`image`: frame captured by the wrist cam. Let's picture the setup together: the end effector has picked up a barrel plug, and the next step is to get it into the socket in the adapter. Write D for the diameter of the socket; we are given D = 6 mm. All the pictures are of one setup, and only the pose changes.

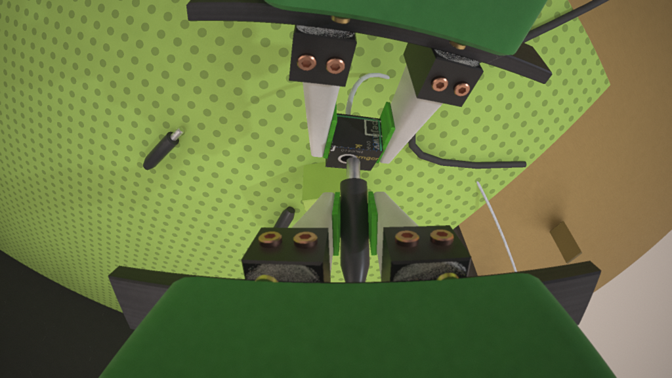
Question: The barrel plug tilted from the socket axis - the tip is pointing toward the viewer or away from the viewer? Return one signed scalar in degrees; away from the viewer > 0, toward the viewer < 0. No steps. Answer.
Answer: -1
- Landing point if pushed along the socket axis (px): (353, 158)
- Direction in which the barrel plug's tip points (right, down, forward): [0.00, -0.93, 0.38]

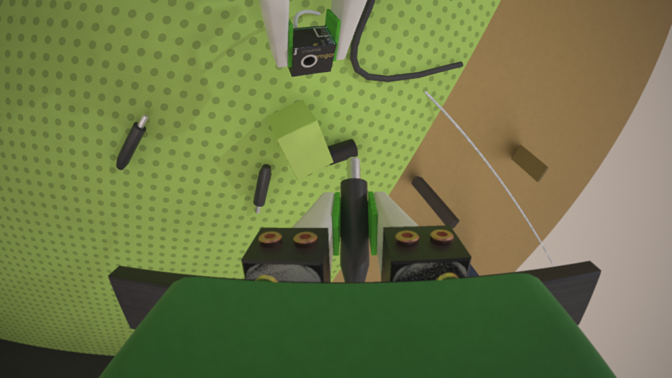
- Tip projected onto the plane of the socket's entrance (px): (315, 72)
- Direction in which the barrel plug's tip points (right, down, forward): [0.01, -0.93, 0.37]

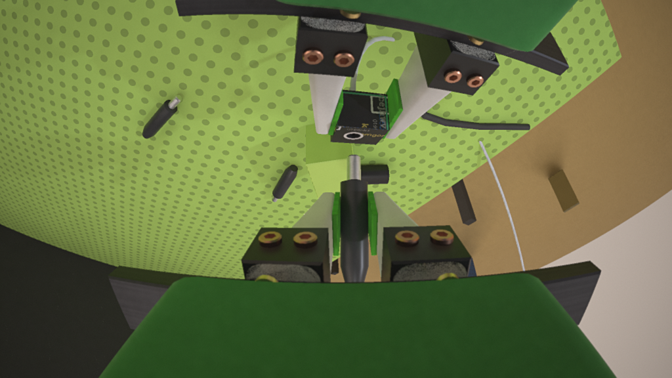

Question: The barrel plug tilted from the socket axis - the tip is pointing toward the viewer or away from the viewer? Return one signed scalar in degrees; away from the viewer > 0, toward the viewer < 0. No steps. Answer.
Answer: 0
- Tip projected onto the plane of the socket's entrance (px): (353, 135)
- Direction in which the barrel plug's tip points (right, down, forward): [0.00, -0.98, 0.19]

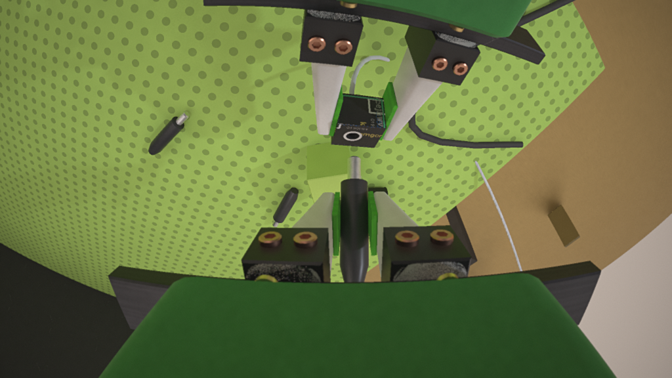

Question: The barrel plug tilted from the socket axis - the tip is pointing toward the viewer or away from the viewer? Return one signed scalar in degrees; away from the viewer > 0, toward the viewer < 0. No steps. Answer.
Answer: -1
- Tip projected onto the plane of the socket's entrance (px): (353, 132)
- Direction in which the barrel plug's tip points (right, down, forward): [0.02, -0.95, 0.32]

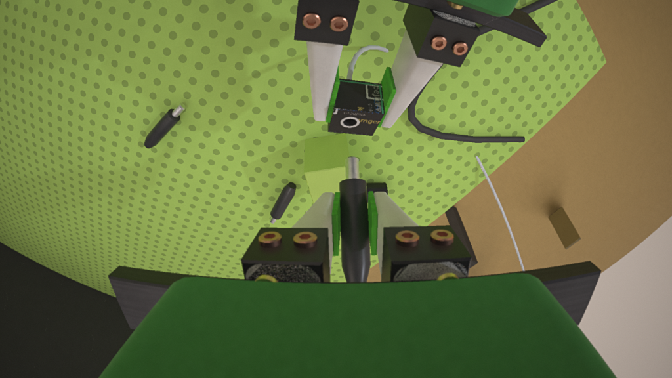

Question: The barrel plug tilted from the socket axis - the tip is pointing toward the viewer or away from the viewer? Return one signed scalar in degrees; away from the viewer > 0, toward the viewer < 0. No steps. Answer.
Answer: -1
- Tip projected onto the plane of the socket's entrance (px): (350, 127)
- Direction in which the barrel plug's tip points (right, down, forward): [-0.02, -0.94, 0.33]

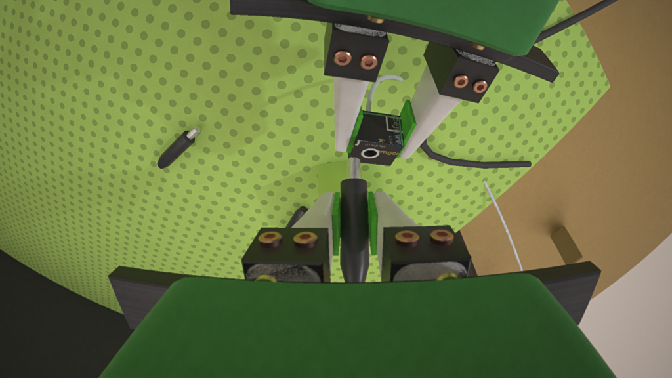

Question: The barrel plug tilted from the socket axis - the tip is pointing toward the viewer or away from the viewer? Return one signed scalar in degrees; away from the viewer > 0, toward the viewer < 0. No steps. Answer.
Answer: -2
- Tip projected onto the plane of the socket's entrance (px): (353, 147)
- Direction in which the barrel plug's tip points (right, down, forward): [0.01, -0.93, 0.37]

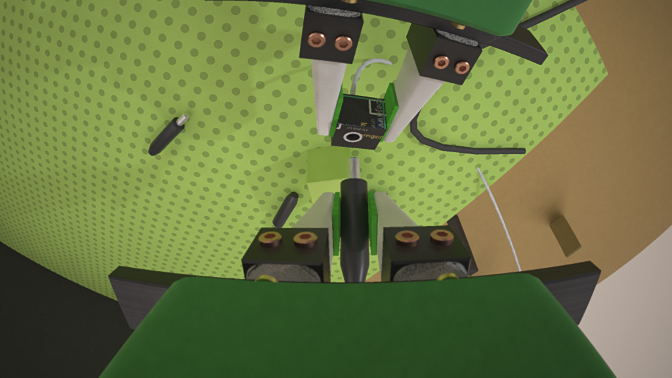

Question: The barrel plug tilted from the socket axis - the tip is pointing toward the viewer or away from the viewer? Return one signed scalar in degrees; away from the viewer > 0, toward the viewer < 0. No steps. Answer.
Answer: 0
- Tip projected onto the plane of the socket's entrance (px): (352, 137)
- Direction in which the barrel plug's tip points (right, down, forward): [0.01, -0.93, 0.37]

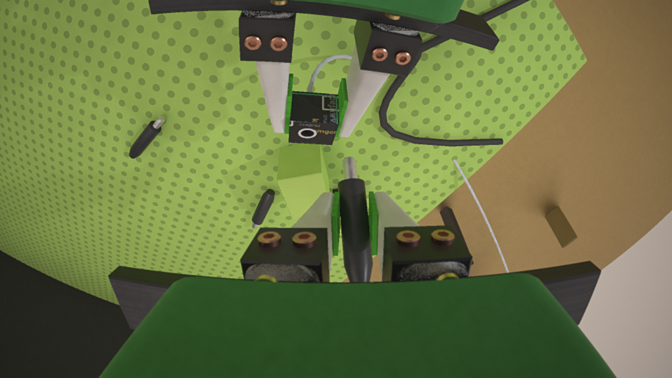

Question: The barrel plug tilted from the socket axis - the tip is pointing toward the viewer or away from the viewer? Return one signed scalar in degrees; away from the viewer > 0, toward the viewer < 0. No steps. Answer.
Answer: -1
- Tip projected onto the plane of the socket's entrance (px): (347, 129)
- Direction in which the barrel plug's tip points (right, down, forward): [-0.07, -0.94, 0.34]
